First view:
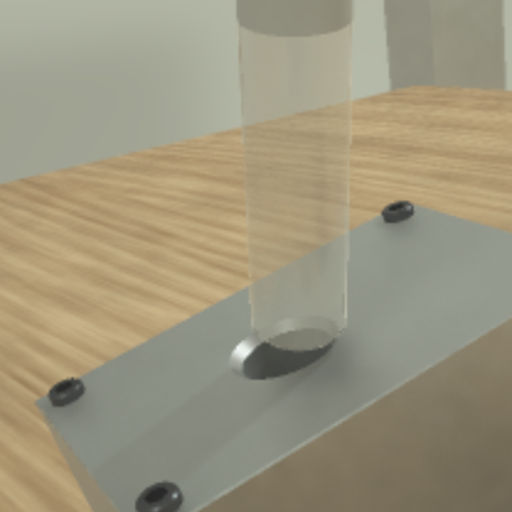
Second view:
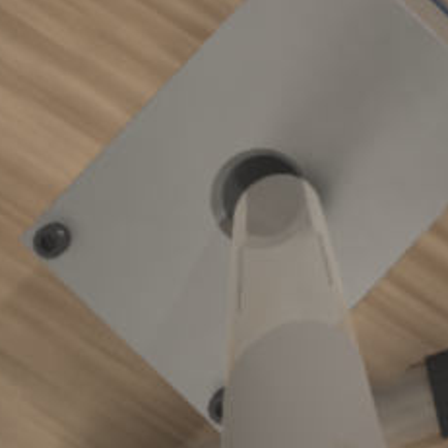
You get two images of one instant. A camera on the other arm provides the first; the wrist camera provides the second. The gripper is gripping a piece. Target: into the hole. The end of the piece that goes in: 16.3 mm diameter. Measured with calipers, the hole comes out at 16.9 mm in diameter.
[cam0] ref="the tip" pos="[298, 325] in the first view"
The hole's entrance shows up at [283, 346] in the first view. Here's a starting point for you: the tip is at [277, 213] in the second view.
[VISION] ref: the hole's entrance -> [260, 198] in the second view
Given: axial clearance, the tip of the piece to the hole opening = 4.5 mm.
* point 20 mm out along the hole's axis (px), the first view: [246, 247]
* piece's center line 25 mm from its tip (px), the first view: [297, 196]
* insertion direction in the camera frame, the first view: [0.31, 0.85, 0.44]
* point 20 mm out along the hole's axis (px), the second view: [223, 238]
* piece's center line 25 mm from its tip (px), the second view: [284, 274]
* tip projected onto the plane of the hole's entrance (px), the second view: [284, 205]
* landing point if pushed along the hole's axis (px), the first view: [306, 347]
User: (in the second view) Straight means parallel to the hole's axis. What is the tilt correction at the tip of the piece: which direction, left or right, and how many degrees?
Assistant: Right, 19°
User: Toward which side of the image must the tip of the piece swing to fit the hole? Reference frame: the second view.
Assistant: Right
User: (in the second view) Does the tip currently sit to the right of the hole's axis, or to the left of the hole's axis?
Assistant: right
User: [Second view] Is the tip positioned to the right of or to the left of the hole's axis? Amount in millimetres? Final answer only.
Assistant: 5 mm right
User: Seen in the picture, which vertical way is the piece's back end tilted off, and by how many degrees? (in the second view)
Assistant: Down, 2°
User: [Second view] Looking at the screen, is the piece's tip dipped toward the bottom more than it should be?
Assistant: No
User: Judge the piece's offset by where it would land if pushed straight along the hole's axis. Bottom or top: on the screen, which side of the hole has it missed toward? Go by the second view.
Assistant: bottom
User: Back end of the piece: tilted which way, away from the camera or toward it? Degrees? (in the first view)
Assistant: Toward the camera, 11°
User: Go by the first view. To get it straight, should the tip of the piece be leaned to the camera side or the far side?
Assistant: Lean it 11° to the camera side.
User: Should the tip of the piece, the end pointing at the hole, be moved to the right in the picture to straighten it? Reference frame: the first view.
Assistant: Yes
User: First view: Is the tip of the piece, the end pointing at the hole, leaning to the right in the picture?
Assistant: No
